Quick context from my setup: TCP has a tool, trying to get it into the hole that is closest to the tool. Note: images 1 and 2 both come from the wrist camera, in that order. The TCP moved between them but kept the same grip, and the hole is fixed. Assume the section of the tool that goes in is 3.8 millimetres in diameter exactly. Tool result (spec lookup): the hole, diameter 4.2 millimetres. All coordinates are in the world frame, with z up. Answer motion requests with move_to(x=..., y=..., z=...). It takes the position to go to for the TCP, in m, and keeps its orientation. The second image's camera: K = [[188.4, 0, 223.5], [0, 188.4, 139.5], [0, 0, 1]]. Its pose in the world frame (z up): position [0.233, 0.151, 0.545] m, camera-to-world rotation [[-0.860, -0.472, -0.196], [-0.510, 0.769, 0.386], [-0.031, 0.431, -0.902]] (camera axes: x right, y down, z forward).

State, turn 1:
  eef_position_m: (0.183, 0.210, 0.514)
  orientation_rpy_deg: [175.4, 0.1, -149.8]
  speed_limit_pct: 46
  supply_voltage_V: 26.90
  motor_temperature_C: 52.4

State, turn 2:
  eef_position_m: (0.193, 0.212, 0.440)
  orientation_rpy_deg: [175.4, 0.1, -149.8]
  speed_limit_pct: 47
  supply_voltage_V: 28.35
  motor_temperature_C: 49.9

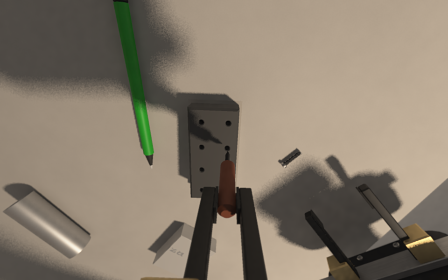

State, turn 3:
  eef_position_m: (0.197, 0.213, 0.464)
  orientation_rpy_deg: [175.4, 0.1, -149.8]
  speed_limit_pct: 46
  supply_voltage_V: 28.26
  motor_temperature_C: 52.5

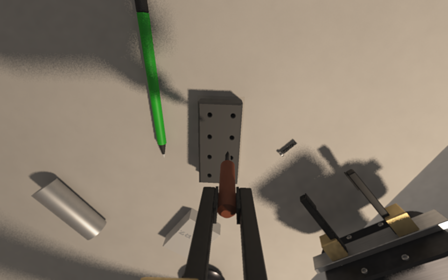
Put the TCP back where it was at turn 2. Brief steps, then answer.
Now at (0.197, 0.213, 0.464)
Move by (-0.004, -0.001, -0.024)
x: 0.197 - 0.004 = 0.193
y: 0.213 - 0.001 = 0.212
z: 0.464 - 0.024 = 0.440
Answer: move_to(x=0.193, y=0.212, z=0.440)
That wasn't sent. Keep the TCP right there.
move_to(x=0.197, y=0.213, z=0.464)
